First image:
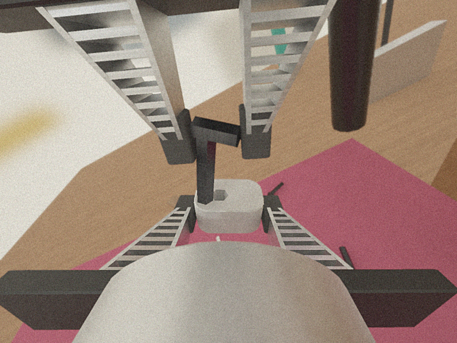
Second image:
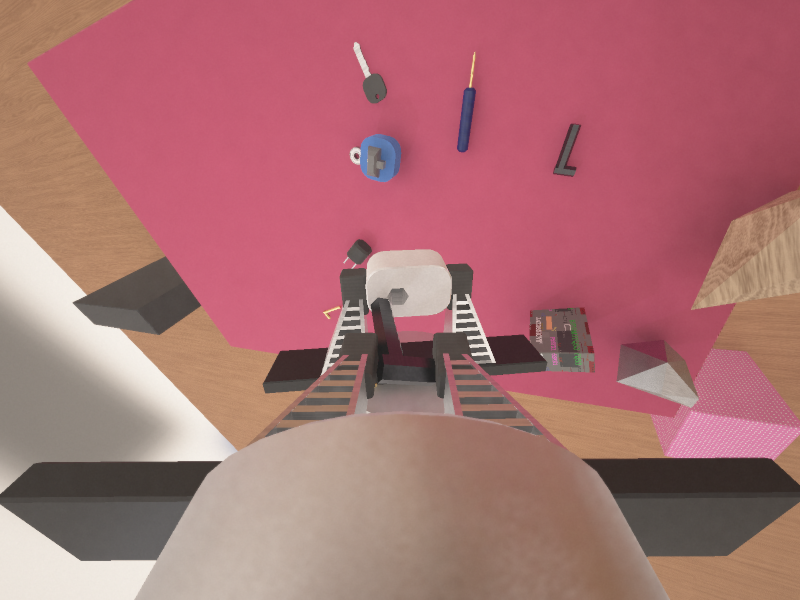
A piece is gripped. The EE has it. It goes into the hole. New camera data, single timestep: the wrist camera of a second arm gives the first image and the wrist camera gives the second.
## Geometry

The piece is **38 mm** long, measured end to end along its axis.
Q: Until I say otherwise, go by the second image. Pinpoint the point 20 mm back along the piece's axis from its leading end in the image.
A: [387, 338]
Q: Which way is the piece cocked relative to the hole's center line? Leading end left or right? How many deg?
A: 6 degrees left
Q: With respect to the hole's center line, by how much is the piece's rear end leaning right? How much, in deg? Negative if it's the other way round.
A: 6
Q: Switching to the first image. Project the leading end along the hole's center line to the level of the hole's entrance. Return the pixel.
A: [204, 199]
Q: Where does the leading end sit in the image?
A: [204, 198]
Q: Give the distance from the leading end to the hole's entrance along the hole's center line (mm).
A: 0.5
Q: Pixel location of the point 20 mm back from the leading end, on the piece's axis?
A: [205, 163]
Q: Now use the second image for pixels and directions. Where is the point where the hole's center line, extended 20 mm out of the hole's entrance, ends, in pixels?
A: [401, 329]
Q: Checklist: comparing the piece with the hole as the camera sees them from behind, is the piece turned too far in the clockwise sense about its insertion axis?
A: Yes
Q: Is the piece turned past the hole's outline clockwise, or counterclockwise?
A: clockwise
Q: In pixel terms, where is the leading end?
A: [380, 305]
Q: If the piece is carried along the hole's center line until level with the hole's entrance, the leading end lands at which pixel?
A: [380, 304]
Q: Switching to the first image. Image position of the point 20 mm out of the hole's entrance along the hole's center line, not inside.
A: [218, 159]
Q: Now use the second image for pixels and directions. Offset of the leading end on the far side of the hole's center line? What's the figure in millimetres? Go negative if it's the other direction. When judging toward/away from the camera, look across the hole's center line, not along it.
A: 2.9
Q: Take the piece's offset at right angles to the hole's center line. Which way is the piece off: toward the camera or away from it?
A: Away from the camera, 2.9 mm.
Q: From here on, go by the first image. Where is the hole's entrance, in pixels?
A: [219, 194]
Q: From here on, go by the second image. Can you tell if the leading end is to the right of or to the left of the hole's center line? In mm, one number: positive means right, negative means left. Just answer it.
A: -6.8
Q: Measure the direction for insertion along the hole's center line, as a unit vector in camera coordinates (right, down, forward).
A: [-0.10, -0.49, 0.86]
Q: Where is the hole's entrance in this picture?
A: [397, 296]
